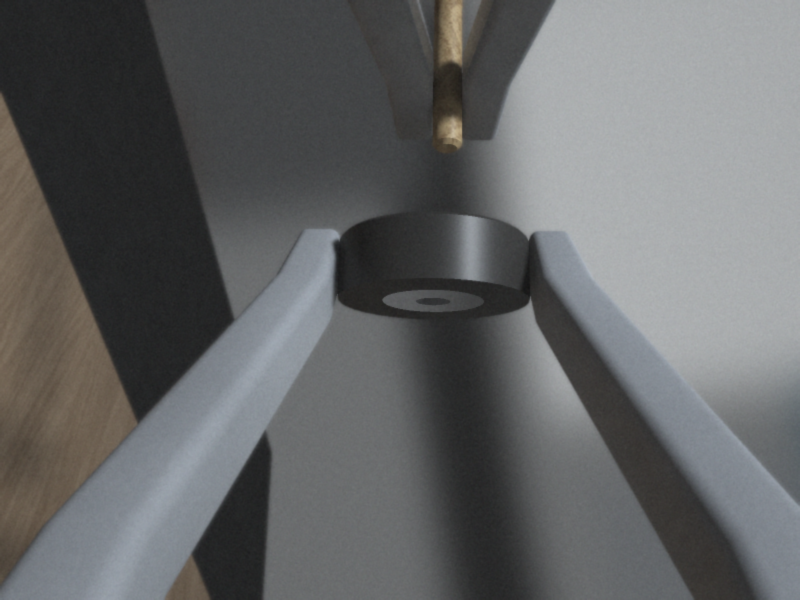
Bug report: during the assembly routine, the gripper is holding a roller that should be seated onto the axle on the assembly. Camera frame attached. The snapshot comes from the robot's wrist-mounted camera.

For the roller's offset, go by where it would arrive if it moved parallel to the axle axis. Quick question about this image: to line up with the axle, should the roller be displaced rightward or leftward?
It should be displaced rightward.
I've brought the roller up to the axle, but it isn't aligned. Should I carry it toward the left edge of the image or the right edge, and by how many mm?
The right edge, 3 mm
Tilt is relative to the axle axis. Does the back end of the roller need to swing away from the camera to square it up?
No
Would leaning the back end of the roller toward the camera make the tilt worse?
No
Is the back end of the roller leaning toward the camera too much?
No
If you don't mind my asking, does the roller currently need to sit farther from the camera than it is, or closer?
farther
